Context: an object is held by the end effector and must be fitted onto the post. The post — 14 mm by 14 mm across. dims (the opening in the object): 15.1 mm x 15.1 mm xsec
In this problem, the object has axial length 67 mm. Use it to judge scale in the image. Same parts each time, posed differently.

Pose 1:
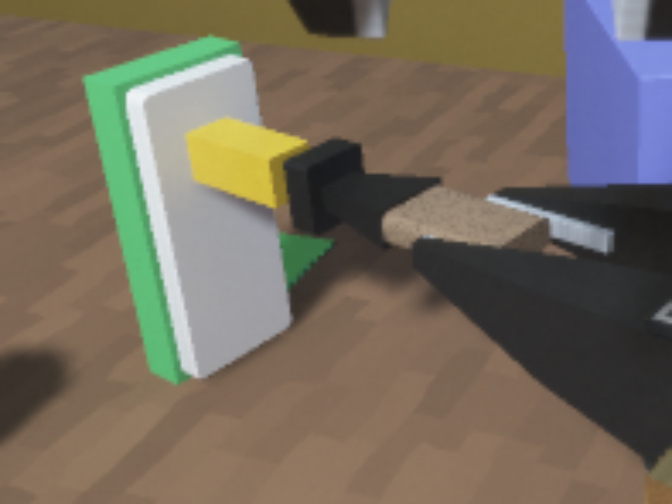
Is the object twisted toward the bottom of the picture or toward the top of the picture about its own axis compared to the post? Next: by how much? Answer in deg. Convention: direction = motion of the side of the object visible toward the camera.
0°

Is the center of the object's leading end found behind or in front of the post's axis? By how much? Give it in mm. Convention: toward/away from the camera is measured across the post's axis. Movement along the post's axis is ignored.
0.0 mm

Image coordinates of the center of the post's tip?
[292, 174]

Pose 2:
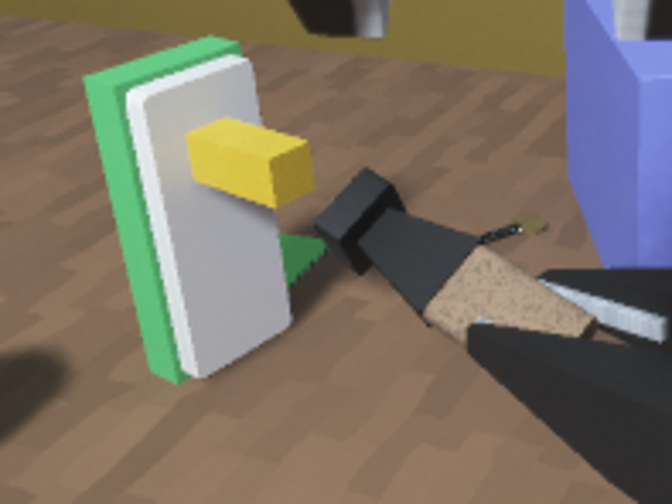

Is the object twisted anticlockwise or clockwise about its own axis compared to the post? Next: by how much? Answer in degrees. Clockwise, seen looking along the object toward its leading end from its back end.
31° anticlockwise

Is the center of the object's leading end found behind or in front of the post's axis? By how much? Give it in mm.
7.0 mm in front

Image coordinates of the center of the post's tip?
[292, 174]

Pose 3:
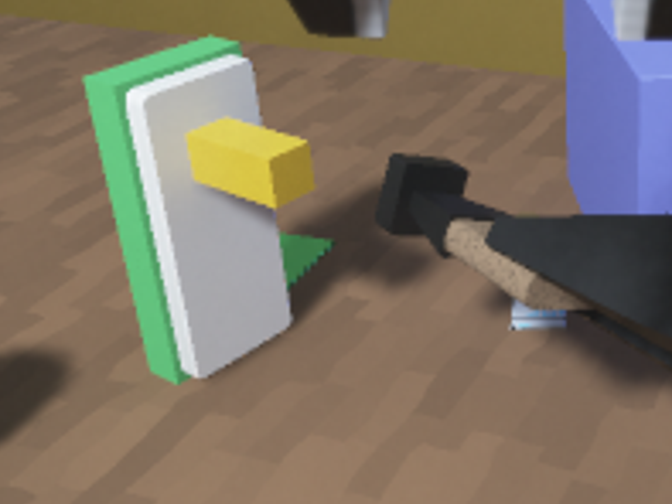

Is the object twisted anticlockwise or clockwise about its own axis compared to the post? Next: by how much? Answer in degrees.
21° clockwise

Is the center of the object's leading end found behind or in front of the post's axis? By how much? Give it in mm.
14.0 mm behind

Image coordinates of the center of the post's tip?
[292, 174]

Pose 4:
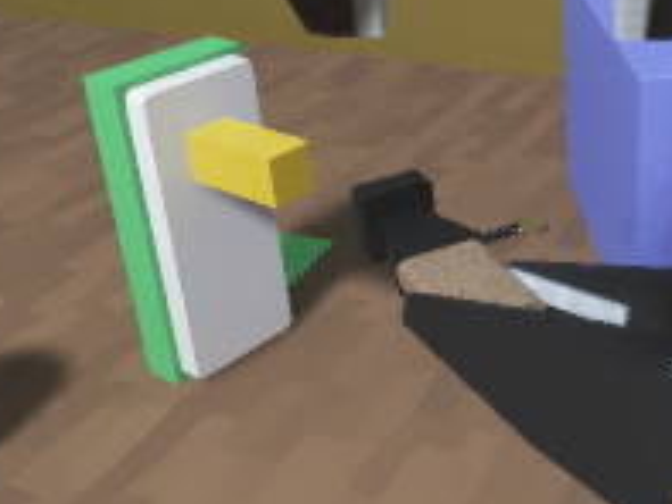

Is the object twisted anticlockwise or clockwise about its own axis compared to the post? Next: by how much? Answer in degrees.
2° anticlockwise

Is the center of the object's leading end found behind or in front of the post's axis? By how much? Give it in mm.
13.9 mm behind

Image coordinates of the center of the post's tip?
[292, 174]

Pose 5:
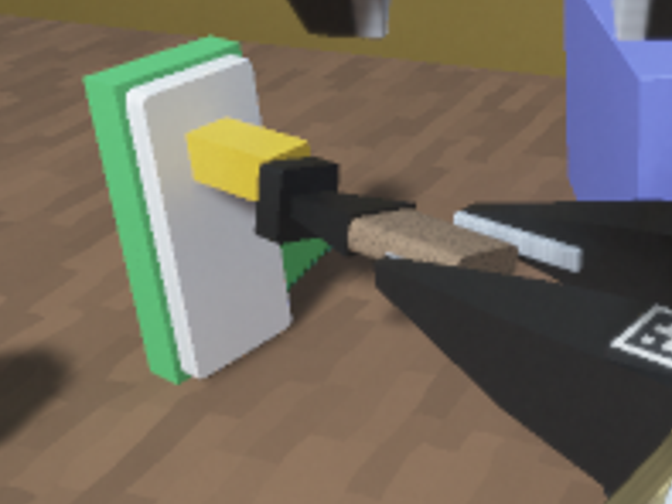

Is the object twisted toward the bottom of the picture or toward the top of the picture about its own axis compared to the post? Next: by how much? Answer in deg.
15° up

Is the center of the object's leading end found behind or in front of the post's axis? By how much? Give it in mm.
5.7 mm in front

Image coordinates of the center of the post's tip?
[292, 174]

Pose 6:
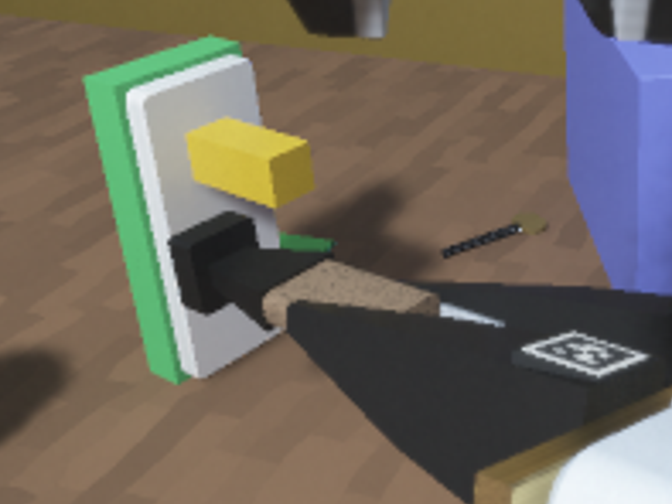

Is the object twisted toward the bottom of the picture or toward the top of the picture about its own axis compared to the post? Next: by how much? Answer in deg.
0°

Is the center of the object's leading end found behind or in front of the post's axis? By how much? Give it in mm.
17.7 mm in front

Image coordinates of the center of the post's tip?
[292, 174]

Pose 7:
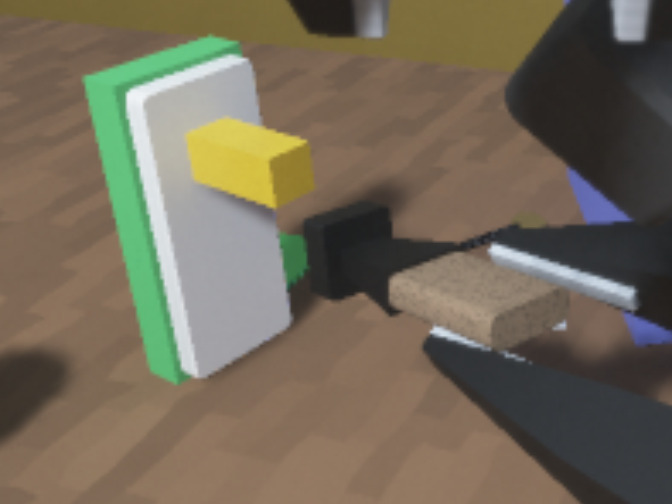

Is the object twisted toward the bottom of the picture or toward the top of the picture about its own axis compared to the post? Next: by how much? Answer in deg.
5° up

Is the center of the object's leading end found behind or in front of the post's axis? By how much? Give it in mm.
7.2 mm in front

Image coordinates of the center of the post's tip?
[292, 174]

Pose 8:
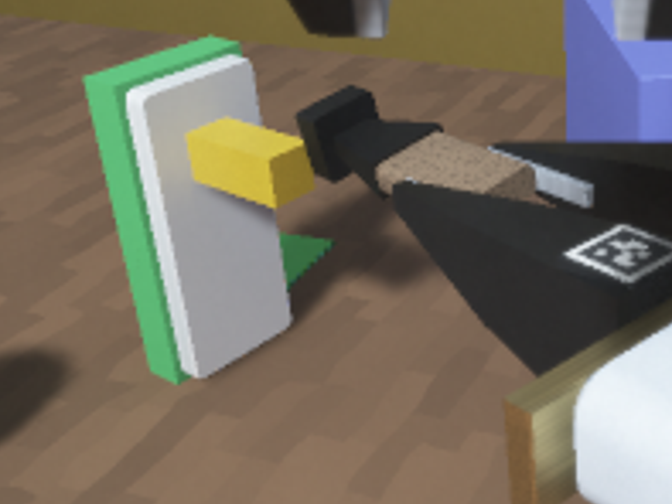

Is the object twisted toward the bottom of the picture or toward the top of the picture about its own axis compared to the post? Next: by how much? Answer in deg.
9° down

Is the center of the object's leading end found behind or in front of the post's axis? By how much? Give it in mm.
7.4 mm behind

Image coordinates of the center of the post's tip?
[292, 174]
